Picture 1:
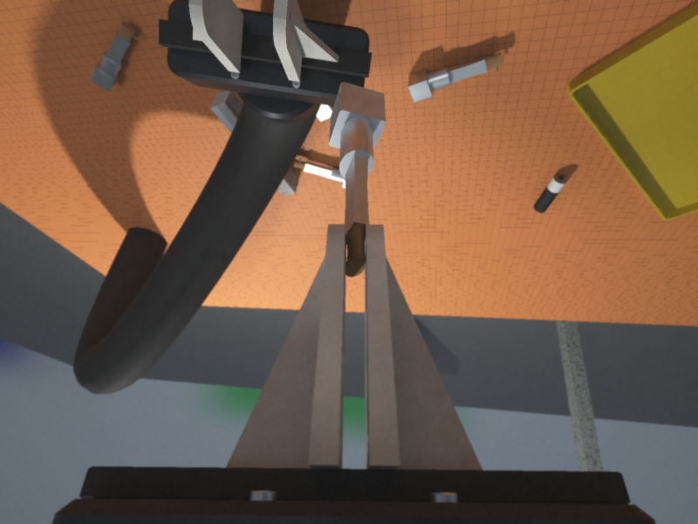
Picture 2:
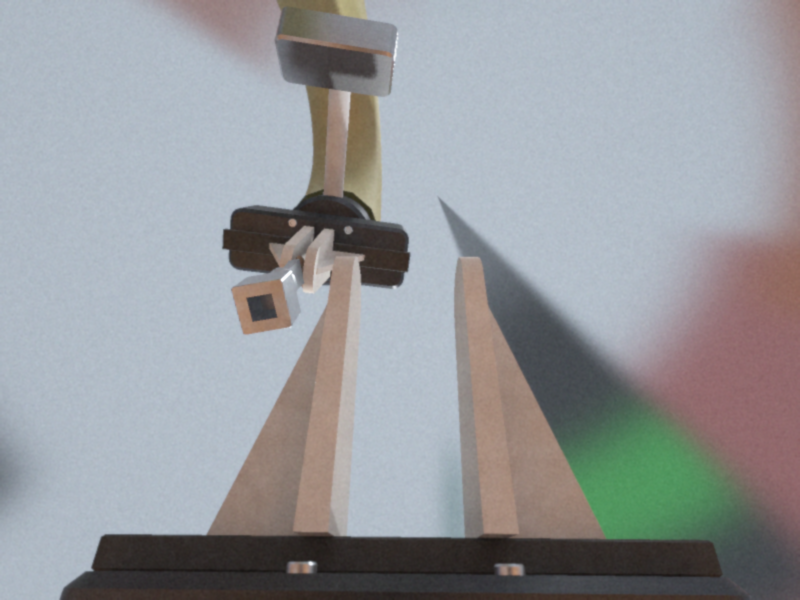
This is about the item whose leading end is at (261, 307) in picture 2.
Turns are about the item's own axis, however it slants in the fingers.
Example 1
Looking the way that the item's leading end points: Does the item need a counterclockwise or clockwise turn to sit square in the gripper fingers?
counterclockwise

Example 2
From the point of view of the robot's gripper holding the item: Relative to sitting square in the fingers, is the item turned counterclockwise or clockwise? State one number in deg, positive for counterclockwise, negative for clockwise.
-17
